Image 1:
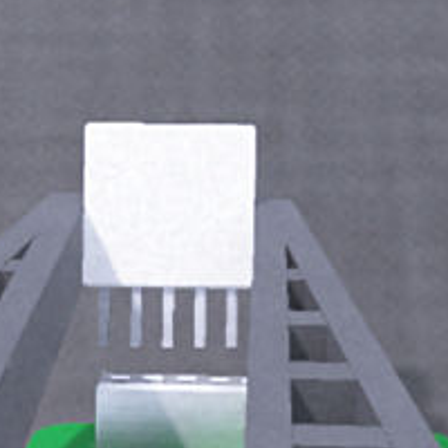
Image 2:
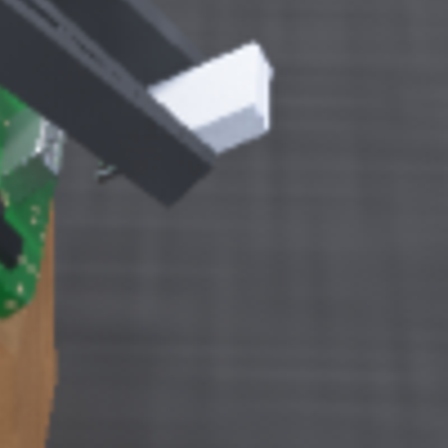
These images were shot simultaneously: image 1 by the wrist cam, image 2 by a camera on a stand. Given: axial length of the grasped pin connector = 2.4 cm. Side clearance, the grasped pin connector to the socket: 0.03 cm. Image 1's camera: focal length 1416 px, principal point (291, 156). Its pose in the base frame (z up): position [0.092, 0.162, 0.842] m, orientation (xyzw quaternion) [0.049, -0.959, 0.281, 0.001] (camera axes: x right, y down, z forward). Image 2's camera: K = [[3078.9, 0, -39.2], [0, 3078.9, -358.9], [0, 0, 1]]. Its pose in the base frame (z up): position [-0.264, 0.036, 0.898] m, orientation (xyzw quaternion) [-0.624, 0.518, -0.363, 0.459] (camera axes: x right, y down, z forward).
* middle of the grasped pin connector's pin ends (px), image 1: (167, 346)
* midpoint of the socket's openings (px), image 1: (186, 380)
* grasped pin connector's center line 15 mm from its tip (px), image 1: (170, 211)
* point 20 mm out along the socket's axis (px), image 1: (189, 192)
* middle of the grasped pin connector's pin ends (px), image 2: (101, 154)
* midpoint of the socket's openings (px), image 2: (55, 129)
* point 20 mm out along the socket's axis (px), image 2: (169, 47)
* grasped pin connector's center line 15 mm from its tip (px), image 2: (200, 112)
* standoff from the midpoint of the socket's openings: 1.5 mm
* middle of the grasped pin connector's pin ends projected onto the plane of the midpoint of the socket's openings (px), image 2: (93, 160)
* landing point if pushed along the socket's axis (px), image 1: (167, 360)

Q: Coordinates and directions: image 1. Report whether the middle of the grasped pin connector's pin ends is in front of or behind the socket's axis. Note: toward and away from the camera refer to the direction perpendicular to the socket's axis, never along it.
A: behind

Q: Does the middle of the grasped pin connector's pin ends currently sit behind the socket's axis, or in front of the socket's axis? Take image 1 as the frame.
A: behind

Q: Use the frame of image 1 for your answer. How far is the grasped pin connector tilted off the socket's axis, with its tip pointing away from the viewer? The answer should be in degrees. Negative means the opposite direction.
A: -13

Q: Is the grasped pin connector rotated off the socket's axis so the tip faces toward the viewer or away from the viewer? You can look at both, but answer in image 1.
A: toward

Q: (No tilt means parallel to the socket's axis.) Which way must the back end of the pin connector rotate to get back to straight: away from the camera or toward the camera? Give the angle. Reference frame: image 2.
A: Toward the camera, 5°

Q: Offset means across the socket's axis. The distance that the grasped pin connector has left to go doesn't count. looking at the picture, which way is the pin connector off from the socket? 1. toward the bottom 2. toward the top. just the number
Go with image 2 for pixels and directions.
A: 1

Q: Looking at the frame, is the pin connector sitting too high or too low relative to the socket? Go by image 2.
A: Too low
